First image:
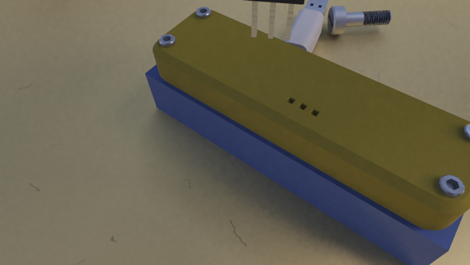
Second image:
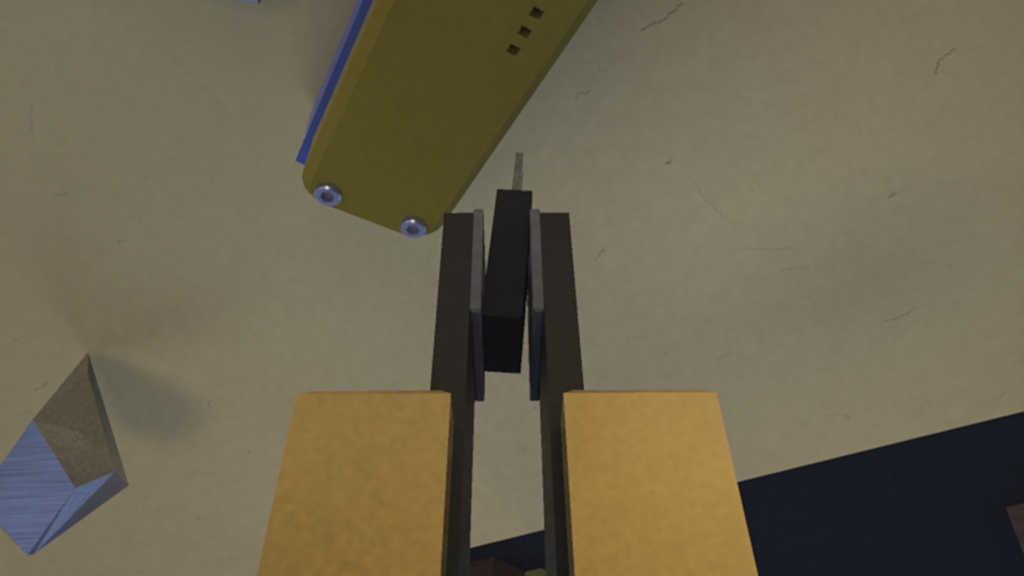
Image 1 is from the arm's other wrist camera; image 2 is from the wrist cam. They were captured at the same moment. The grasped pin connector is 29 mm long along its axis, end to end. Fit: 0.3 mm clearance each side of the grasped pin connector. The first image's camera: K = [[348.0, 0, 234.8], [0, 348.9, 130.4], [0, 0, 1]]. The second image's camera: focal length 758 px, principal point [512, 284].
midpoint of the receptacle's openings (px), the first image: [302, 106]
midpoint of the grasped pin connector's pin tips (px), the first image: [270, 36]
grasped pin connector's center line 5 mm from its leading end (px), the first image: [272, 15]
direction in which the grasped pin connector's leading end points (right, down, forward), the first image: [0.02, 0.62, 0.78]
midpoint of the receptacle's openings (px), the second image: [524, 33]
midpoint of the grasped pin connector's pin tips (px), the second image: [519, 174]
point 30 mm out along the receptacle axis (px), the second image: [517, 170]
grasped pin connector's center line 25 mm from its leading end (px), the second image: [504, 315]
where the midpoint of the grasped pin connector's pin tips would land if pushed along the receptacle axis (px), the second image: [523, 83]
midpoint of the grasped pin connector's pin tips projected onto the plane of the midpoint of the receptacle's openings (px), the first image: [267, 103]
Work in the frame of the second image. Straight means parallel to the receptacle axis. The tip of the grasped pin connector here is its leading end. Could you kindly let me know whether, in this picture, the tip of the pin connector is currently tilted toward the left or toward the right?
The tip is tilted toward the right.
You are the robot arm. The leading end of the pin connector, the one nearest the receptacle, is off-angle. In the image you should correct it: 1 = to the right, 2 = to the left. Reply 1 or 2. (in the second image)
2
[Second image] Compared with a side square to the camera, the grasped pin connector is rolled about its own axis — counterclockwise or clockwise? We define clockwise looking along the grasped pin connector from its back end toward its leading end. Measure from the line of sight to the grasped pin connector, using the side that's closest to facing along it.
counterclockwise
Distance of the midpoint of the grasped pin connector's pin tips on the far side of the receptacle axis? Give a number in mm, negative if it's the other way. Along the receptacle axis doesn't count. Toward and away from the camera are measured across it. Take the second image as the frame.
+8.9
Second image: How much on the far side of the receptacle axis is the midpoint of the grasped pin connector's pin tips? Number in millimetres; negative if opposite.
+8.9
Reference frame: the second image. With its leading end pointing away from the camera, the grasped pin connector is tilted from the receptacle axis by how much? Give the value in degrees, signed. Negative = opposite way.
+1
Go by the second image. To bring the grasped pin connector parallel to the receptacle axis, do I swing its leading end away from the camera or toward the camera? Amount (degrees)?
toward, 1 degree
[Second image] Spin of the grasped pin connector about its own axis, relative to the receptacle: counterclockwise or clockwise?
counterclockwise
